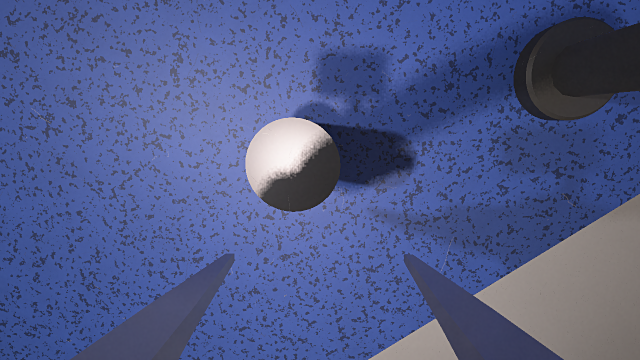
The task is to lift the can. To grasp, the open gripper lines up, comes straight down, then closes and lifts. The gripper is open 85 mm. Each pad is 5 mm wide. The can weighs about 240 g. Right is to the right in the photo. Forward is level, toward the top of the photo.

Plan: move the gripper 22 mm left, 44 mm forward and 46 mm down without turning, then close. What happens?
It's held firmly, and lifts cleanly.
